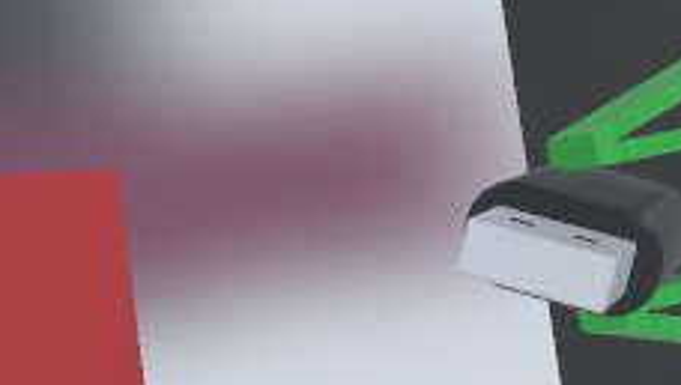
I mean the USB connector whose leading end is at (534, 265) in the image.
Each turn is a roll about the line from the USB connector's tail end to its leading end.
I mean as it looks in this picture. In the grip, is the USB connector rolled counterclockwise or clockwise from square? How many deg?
25 degrees clockwise
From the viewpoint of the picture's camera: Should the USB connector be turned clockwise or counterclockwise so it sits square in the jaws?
Counterclockwise
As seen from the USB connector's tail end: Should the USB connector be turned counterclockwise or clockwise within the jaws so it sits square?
Clockwise
